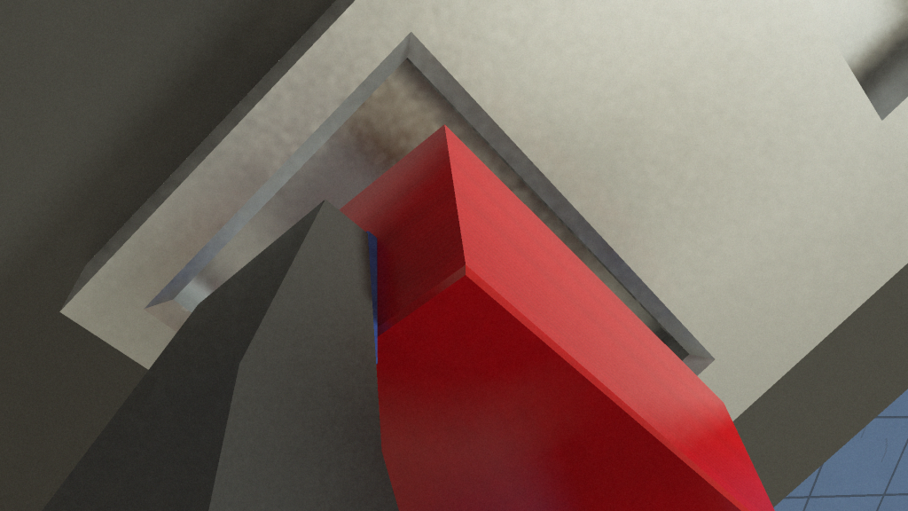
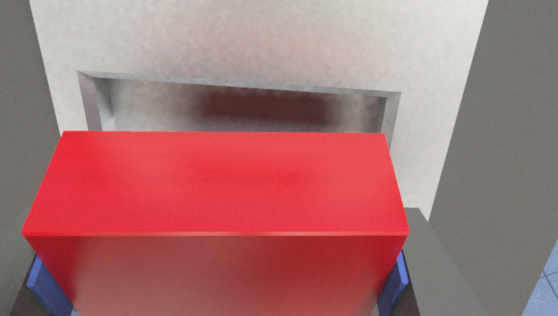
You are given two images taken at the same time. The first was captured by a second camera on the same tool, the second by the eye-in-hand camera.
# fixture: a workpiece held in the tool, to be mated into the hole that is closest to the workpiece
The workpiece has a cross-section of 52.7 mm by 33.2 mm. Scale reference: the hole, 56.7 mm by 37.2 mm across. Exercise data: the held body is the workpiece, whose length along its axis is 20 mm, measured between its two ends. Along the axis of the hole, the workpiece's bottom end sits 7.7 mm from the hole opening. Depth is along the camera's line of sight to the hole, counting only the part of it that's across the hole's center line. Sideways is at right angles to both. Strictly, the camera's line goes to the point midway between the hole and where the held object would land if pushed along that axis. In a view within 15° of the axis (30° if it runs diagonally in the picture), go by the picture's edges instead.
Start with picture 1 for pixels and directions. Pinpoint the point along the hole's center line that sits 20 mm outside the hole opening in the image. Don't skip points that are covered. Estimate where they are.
(513, 432)
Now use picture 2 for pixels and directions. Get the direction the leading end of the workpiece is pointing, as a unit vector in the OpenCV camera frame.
[-0.03, -0.74, 0.67]
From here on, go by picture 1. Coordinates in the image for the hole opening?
(463, 337)
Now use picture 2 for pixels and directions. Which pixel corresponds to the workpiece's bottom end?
(231, 191)
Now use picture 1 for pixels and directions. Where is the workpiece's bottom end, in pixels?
(486, 363)
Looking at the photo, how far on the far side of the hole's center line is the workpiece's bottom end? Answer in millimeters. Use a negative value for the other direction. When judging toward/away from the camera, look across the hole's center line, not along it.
0
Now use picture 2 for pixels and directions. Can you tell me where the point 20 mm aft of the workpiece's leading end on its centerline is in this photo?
(225, 289)
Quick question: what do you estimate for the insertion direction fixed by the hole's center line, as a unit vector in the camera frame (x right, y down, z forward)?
[0.07, -0.51, 0.86]
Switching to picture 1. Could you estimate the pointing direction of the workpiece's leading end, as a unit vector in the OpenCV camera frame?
[-0.08, -0.62, 0.78]
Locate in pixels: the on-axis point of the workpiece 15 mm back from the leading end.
(504, 476)
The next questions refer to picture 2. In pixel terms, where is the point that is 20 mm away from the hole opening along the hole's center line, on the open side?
(219, 237)
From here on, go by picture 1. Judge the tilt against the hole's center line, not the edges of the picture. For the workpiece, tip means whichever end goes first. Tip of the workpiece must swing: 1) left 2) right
1
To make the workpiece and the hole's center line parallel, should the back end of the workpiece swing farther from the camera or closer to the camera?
Closer
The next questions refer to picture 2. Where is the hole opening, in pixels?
(237, 174)
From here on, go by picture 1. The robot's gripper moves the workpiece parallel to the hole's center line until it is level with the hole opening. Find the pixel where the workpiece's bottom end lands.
(468, 332)
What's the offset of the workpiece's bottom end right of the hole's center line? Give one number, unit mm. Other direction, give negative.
1
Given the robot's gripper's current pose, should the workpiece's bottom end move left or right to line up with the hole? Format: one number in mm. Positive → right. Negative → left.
-1
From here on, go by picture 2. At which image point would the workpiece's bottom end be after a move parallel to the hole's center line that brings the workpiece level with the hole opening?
(237, 170)
